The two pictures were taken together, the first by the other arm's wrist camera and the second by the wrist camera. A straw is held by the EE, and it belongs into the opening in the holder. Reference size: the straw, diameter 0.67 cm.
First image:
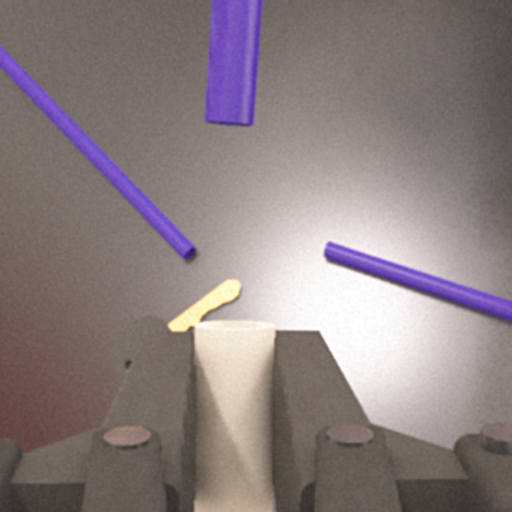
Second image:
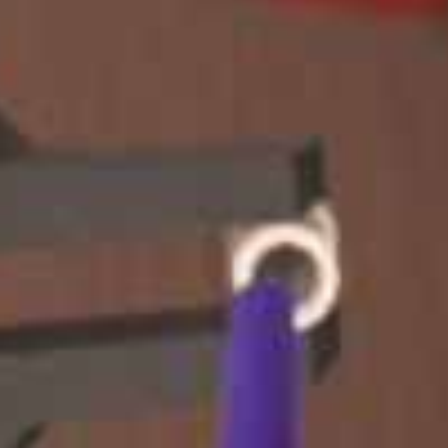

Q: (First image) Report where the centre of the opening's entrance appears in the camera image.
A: (234, 325)
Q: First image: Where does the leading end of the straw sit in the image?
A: (229, 123)
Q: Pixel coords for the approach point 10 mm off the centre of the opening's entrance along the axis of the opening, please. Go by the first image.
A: (235, 255)
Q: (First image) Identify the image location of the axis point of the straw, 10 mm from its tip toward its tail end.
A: (234, 46)
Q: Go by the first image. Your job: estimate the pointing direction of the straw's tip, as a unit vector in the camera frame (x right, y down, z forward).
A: [-0.07, 0.98, 0.18]
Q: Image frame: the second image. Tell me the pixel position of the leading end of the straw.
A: (261, 311)
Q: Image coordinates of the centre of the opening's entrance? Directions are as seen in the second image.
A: (285, 278)
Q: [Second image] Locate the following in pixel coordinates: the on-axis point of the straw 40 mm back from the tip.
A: (258, 411)
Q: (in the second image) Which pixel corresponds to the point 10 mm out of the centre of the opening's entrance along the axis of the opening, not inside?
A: (288, 291)
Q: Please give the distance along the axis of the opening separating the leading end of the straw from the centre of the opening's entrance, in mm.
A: 27.9 mm
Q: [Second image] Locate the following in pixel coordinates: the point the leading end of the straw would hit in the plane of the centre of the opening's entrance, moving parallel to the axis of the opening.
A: (255, 273)
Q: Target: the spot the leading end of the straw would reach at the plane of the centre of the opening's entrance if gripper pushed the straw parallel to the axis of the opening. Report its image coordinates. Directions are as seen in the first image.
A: (228, 327)
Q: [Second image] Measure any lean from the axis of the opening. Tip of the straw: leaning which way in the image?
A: Right
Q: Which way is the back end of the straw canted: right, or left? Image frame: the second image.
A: It's canted left.
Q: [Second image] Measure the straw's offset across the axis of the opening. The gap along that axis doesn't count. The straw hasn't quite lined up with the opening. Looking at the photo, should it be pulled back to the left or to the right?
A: It should be pulled back to the right.
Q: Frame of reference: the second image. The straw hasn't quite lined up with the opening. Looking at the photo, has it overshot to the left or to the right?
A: It has overshot to the left.
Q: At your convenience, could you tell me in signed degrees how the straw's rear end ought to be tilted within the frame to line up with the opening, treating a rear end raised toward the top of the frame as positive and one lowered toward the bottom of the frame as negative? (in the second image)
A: +4°
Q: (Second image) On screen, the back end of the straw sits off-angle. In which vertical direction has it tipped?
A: Down
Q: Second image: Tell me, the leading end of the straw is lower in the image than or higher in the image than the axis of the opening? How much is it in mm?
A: Higher, 0.6 mm
